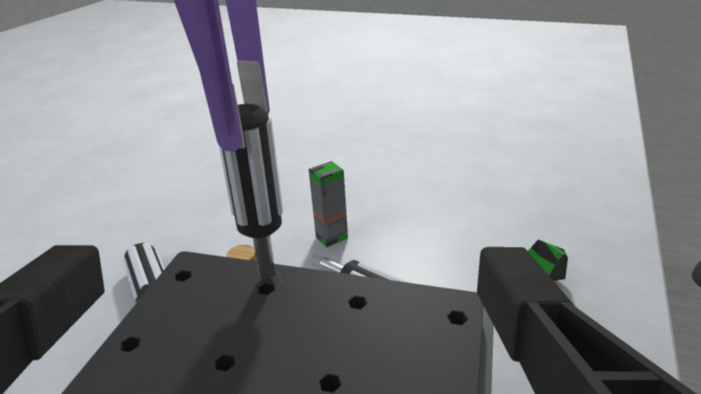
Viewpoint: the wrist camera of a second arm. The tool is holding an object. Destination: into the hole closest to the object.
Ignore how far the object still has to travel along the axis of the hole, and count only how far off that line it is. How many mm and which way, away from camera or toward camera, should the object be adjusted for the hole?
7.5 mm toward the camera.
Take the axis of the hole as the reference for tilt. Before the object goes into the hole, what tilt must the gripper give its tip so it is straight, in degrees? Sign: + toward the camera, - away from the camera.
-2°
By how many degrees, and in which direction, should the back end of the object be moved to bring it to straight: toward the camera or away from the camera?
2°, toward the camera
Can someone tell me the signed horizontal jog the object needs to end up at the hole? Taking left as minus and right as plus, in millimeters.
-1.8 mm
